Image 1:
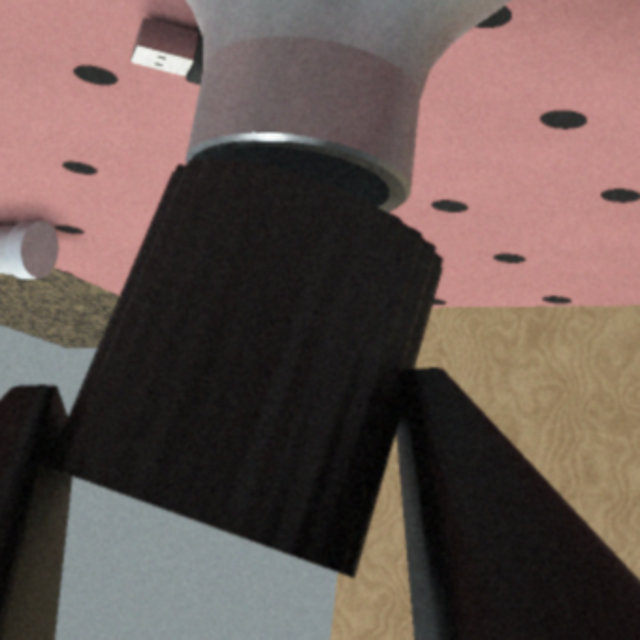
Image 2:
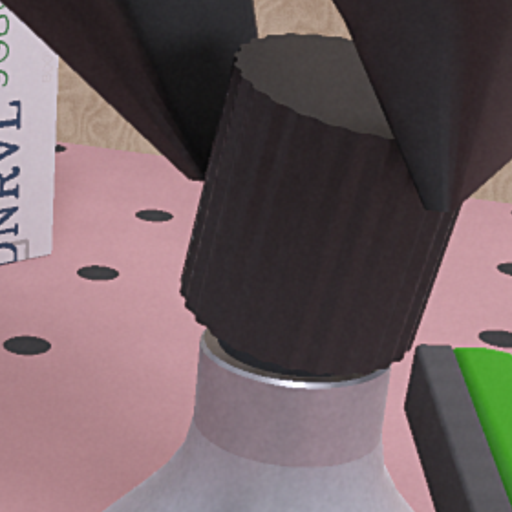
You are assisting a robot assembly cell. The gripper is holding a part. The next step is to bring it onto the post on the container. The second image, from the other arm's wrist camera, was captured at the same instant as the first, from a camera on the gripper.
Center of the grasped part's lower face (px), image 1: (305, 225)
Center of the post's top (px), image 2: (296, 343)
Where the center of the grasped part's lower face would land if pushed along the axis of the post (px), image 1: (310, 188)
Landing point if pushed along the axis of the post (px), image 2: (292, 338)

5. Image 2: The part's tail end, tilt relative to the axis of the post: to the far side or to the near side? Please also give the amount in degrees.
Near side, 7 deg

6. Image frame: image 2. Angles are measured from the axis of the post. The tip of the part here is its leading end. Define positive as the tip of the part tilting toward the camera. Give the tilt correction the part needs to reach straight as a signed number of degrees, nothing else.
7
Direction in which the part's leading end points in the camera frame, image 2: [-0.17, 0.82, 0.55]
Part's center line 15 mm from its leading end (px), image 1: (248, 387)
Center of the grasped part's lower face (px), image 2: (296, 308)

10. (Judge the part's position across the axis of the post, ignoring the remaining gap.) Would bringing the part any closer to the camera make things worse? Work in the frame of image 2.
No
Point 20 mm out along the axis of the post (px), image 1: (263, 409)
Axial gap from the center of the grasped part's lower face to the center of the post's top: 3.5 mm
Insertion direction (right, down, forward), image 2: [-0.04, 0.90, 0.44]
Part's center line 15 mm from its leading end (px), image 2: (333, 184)
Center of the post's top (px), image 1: (297, 183)

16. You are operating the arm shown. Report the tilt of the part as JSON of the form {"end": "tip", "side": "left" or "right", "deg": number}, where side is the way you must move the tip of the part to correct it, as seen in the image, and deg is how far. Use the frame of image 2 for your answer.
{"end": "tip", "side": "right", "deg": 9}

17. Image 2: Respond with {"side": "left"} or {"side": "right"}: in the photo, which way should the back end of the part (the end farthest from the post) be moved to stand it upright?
{"side": "left"}
